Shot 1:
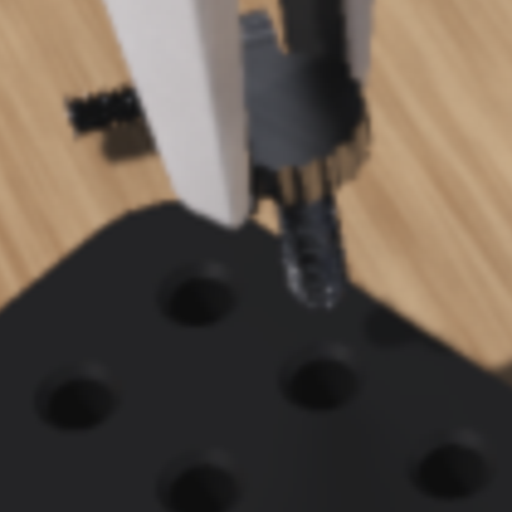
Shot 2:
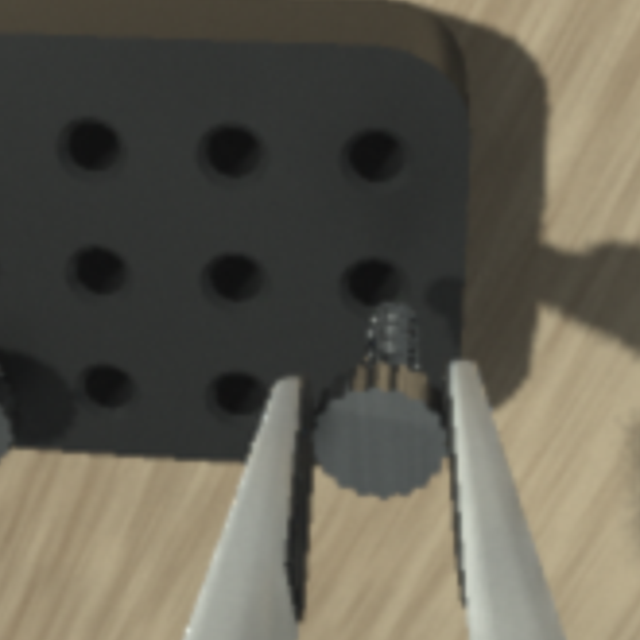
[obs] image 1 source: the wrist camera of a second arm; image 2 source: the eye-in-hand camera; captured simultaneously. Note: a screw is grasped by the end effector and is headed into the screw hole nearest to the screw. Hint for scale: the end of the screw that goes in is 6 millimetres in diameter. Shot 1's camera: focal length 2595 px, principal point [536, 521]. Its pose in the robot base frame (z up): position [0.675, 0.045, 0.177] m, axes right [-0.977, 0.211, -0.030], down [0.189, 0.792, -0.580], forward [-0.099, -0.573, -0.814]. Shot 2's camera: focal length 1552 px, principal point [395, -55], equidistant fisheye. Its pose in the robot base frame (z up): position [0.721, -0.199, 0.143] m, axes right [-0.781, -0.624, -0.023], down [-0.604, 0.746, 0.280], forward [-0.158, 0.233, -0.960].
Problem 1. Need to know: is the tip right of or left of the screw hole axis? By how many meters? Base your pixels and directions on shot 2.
Right, 0.0027 m

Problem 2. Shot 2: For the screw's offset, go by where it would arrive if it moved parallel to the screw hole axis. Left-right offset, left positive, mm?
-2.7 mm

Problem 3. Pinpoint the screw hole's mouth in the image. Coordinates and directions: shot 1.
[322, 376]

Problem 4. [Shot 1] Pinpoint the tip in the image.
[320, 284]

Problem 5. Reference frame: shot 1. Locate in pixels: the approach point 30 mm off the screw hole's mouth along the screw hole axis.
[290, 171]

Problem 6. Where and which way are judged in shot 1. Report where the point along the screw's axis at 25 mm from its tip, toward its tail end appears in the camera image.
[288, 110]

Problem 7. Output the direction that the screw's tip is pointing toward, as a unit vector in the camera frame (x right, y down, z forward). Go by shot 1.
[0.05, 0.55, 0.83]

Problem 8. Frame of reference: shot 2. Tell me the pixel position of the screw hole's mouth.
[374, 288]

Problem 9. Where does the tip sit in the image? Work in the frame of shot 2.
[394, 322]

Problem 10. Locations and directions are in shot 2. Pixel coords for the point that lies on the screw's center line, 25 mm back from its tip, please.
[379, 443]

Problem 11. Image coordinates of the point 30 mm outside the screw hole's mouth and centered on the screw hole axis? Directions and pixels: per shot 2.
[364, 422]

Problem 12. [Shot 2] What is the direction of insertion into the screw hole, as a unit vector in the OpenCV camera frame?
[0.02, -0.28, 0.96]

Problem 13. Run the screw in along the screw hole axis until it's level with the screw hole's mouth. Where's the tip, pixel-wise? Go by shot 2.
[396, 279]

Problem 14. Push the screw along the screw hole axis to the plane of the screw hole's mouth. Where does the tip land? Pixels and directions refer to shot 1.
[331, 353]
